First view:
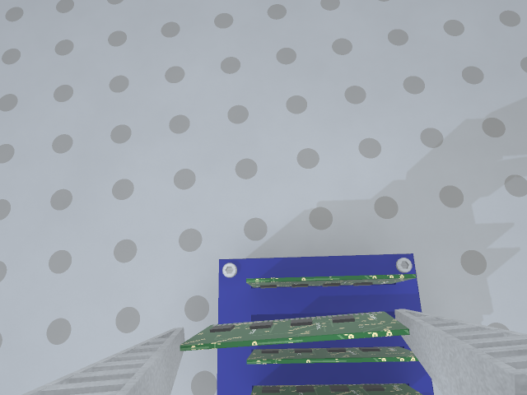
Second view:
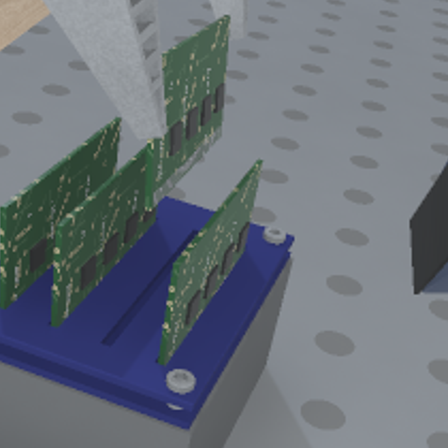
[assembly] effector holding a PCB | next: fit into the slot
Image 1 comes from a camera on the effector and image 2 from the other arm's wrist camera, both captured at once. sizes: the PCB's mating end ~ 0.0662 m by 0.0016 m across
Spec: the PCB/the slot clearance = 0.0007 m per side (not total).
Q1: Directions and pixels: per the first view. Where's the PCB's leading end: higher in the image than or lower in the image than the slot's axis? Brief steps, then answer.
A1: Leading end at (295, 320), slot at (325, 316)
Gap along the axis ≈ 28.2 mm
Pushed straight in, it lands at (293, 318)
Its miss has a component of 2.0 px toward the bottom of the picture
Scale that way ≈ 2.31 px/mm
Offset = 2.0 / 2.31 = 0.9 mm
Answer: lower

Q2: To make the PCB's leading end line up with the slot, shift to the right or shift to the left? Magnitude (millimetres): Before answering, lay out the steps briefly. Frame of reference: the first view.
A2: Leading end at (295, 320), slot at (325, 316)
Gap along the axis ≈ 28.2 mm
Pushed straight in, it lands at (293, 318)
Its miss has a component of 31.4 px to the left
Scale that way ≈ 2.2 px/mm
Offset = 31.4 / 2.2 = 14.3 mm
Answer: right, 14.3 mm

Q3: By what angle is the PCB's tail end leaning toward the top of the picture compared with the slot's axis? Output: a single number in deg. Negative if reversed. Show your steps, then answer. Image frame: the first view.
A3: Leading end at (295, 320)
30 mm back along its center line: (291, 337)
If it were straight, that would be at (298, 323)
The difference has a component of 13.6 px toward the bottom of the picture
At about 3.56 px/mm, that's 13.6 / 3.56 = 3.8 mm
Its tail end leans asin(3.8 / 30) = 7° that way, so its leading end points toward the top of the picture
Answer: -7

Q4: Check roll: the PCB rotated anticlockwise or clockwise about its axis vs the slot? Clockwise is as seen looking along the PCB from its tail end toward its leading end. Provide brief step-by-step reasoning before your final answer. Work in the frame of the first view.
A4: Across its leading end, its midline runs from (214, 326) to (380, 313)
Matched to the slot, that would run from (214, 321) to (381, 319)
So it's rolled about 3° anticlockwise
Answer: anticlockwise

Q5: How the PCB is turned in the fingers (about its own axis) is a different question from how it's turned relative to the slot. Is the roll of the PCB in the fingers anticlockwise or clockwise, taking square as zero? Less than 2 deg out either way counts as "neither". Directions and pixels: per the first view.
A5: neither

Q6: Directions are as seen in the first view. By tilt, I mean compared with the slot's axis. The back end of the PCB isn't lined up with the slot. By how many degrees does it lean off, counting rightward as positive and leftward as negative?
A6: -4°
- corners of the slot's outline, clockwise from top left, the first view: (251, 314), (399, 311), (400, 318), (251, 321)
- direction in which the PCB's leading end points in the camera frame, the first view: [0.13, 0.17, 0.98]
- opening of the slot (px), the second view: (156, 281)
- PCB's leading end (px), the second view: (187, 169)
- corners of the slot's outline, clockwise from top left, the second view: (193, 229), (202, 232), (110, 346), (100, 343)
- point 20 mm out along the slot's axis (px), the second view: (165, 218)
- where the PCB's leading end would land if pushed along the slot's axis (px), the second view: (173, 258)

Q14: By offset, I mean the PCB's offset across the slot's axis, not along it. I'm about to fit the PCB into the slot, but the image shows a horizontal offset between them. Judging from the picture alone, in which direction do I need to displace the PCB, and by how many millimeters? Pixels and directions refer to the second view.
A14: Left, 3.7 mm.

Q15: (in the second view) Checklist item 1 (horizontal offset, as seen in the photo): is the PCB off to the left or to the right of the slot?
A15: Right

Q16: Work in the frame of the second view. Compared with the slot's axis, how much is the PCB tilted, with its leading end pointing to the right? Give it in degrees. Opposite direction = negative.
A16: 6

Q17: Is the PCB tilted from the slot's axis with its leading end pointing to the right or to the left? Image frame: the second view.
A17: right

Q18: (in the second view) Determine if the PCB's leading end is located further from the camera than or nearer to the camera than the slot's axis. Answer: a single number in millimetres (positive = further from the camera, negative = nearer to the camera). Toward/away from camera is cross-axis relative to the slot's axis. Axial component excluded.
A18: 13.8

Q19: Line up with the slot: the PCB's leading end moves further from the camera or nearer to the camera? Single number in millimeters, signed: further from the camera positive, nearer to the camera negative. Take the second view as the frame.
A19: -13.8
